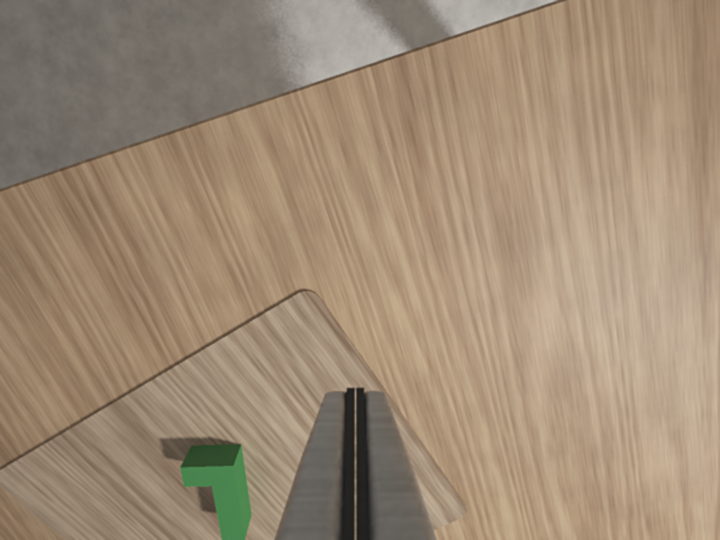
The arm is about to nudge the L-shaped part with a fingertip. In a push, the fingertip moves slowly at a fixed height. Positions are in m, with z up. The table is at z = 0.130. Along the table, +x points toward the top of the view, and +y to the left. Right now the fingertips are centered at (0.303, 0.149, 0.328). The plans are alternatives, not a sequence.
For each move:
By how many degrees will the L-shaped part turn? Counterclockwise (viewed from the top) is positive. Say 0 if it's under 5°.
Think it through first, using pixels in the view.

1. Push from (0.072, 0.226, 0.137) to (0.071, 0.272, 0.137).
Center of mass: (225, 486)
Path: (266, 491) to (212, 492)
Looking along the push, its line passes 0.012 m left of the center of mass.
Pushing on the left turns it clockwise.
Answer: -44

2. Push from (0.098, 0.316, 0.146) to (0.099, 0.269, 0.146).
Center of mass: (225, 486)
Path: (149, 477) to (208, 475)
Looking along the push, its line passes 0.017 m left of the center of mass.
Pushing on the left turns it clockwise.
Answer: -19

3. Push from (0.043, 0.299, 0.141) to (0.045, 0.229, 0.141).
Center of mass: (225, 486)
Path: (182, 521) to (264, 519)
Looking along the push, its line passes 0.038 m right of the center of mass.
Pushing on the right turns it counterclockwise.
Answer: 40

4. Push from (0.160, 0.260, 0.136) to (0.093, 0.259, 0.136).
Center of mass: (225, 486)
Path: (214, 405) to (225, 471)
The line of the push goes through the center of mass.
That leaves almost no lever to turn it.
Answer: 0

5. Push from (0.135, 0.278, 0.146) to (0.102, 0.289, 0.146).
Center of mass: (225, 486)
Path: (191, 439) to (182, 472)
Looking along the push, its line passes 0.036 m right of the center of mass.
Pushing on the right turns it counterclockwise.
Answer: 21

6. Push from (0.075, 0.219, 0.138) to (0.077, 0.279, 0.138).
Center of mass: (225, 486)
Path: (273, 489) to (202, 488)
Looking along the push, its line passes 0.006 m left of the center of mass.
Pushing on the left turns it clockwise.
Answer: -40
